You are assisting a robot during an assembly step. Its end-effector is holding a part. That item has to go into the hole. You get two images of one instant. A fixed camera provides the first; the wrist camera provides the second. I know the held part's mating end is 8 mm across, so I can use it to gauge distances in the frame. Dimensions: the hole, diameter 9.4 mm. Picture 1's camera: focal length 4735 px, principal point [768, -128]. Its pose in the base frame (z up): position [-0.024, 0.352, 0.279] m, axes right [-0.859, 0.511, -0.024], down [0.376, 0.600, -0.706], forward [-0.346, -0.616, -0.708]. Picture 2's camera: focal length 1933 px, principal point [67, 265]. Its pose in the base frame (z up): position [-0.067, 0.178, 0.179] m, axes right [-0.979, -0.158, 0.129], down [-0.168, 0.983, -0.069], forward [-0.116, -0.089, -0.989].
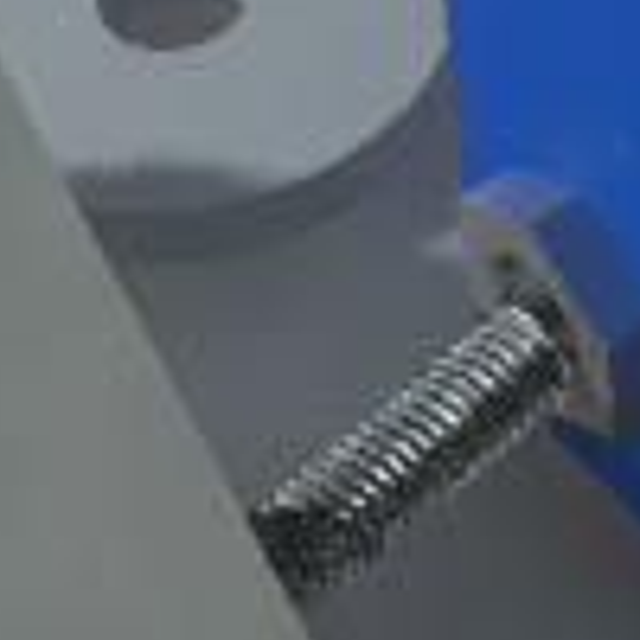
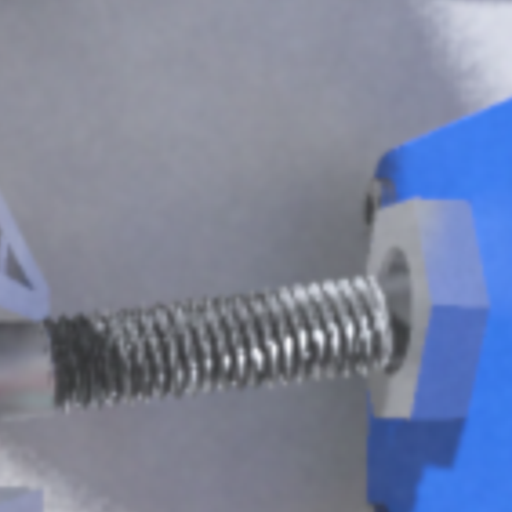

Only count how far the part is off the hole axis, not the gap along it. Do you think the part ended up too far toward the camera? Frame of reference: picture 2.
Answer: No

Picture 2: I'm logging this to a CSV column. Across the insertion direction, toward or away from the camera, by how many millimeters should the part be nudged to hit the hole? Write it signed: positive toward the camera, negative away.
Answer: 1.9

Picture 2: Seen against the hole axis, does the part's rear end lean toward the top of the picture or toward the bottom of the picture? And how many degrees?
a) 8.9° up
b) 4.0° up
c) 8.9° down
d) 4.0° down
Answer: c

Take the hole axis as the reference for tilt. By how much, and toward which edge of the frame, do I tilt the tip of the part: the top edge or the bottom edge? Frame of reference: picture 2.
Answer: 8.9° toward the bottom edge
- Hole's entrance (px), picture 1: [535, 319]
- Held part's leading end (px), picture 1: [537, 350]
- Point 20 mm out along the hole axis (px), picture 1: [292, 467]
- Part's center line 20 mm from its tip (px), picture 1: [323, 525]
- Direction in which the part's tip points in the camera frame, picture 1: [0.68, -0.53, 0.51]
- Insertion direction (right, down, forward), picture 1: [0.78, -0.45, 0.42]
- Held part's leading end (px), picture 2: [376, 323]
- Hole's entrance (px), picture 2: [392, 310]
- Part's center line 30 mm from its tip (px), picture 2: [8, 370]
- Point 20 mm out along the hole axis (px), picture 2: [144, 302]
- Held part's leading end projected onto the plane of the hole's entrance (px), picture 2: [385, 324]
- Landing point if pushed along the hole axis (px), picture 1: [545, 345]

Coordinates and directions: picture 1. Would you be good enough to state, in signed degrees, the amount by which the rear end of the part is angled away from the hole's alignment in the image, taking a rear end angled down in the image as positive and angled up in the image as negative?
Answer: +7.0°

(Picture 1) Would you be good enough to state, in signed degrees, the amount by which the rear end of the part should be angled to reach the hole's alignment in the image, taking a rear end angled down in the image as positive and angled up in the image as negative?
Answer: -7.0°

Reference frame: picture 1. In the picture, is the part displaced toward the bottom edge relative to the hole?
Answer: Yes

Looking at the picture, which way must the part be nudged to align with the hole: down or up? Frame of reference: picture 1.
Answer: Up
